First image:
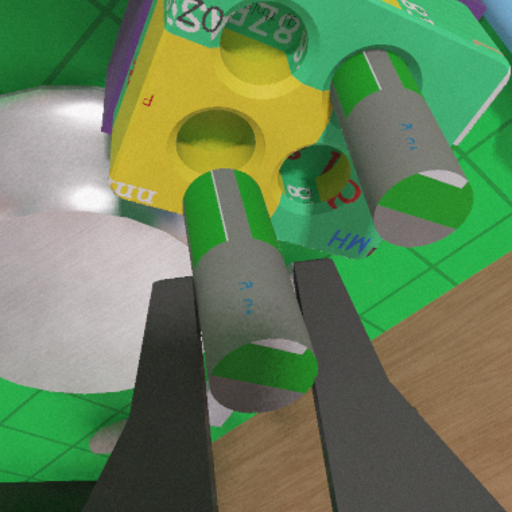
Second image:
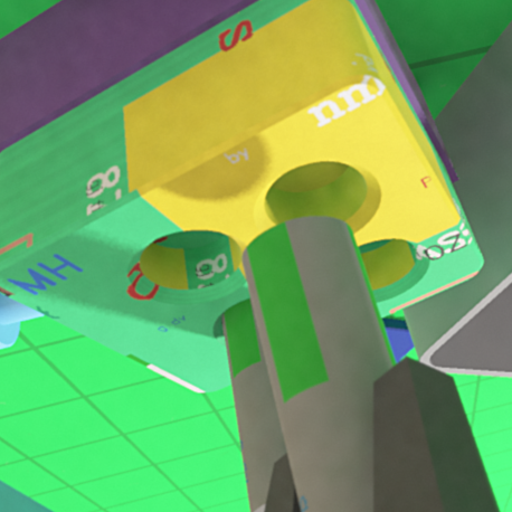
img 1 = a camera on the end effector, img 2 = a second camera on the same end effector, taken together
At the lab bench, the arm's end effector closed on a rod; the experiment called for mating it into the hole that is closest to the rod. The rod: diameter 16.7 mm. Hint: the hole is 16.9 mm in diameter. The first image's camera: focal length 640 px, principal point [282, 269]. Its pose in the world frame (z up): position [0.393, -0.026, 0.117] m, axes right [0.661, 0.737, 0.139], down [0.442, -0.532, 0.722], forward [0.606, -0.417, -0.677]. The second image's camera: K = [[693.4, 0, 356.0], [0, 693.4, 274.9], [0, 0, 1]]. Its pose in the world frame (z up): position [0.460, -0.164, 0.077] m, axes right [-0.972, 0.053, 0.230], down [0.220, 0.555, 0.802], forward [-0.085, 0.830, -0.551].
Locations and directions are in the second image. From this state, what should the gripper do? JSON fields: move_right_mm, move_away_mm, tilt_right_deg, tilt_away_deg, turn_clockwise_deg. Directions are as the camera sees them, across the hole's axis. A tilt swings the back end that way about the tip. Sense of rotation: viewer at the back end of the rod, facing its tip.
{"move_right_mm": 4.5, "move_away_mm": 4.2, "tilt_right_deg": -2, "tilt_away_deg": -7, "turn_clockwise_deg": 0}
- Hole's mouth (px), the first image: [216, 149]
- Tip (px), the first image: [223, 203]
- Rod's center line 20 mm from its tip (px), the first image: [237, 264]
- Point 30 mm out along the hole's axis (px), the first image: [228, 249]
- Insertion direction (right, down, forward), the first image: [-0.14, -0.72, 0.68]
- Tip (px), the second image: [298, 249]
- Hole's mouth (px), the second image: [318, 207]
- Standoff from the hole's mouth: 1.02 cm
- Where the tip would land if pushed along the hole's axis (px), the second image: [286, 197]
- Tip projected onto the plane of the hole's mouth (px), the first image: [219, 172]
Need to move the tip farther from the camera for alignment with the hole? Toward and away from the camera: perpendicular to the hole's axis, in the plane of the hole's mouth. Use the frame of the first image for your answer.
No
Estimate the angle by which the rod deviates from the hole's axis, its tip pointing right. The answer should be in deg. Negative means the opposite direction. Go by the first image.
-4
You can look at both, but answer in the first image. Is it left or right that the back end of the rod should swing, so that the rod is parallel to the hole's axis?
Left
